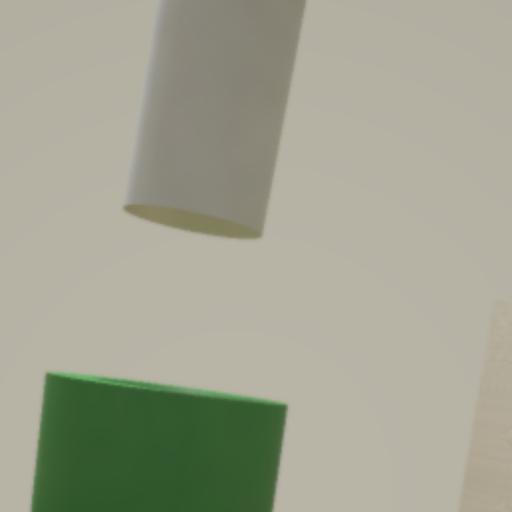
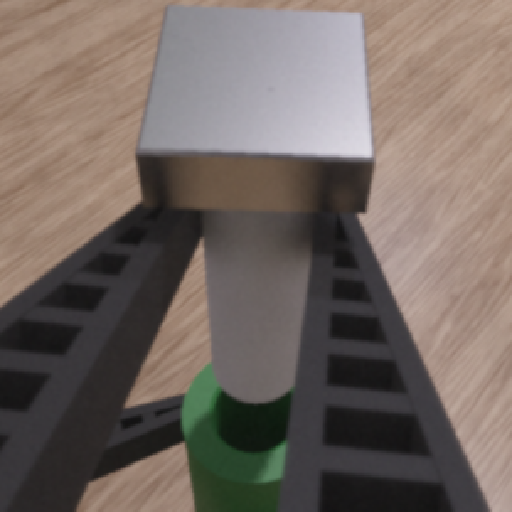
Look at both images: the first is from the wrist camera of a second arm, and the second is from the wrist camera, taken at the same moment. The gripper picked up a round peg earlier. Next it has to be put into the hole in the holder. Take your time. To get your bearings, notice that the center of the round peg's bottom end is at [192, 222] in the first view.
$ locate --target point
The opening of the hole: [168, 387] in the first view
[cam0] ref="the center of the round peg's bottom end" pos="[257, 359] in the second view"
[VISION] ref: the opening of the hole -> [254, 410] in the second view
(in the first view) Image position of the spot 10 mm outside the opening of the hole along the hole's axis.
[177, 314]
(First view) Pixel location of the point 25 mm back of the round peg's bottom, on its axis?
[227, 29]
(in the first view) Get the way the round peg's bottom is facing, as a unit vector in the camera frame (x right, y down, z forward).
[-0.19, 0.97, 0.13]
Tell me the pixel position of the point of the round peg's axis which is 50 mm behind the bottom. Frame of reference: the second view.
[259, 211]
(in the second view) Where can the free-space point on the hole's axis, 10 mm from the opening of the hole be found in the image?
[254, 387]
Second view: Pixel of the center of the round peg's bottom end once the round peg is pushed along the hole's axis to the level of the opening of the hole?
[258, 410]
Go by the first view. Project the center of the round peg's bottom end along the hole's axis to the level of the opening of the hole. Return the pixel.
[171, 388]
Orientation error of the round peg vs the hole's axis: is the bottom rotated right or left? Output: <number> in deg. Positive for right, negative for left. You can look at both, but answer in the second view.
-0.7
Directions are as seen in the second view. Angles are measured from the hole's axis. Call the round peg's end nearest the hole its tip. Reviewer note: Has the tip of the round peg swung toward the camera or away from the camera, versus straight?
The tip has swung 2.9° away from the camera.
